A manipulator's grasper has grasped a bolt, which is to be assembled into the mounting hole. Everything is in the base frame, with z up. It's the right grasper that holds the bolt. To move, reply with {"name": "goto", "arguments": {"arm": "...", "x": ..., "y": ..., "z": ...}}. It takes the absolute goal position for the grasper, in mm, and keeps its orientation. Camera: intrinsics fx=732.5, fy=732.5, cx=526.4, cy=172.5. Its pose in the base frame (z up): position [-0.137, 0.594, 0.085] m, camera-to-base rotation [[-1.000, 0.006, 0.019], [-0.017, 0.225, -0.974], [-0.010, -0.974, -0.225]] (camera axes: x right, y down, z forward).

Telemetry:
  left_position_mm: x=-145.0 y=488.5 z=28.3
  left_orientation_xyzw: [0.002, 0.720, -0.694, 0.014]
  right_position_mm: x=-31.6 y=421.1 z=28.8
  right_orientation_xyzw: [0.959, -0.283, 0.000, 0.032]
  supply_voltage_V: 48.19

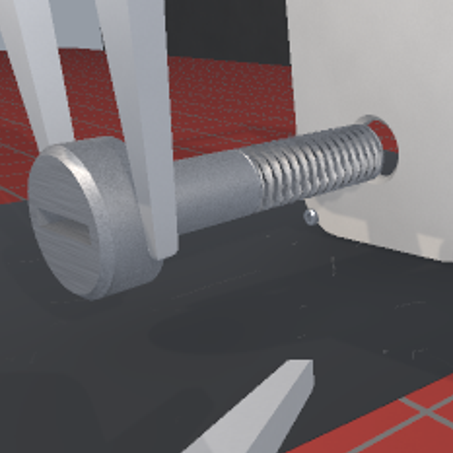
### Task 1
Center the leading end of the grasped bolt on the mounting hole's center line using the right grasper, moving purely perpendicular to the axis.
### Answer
{"name": "goto", "arguments": {"arm": "right", "x": -31.6, "y": 421.1, "z": 28.8}}
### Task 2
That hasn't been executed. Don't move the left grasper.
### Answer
{"name": "goto", "arguments": {"arm": "left", "x": -145.0, "y": 488.5, "z": 28.3}}
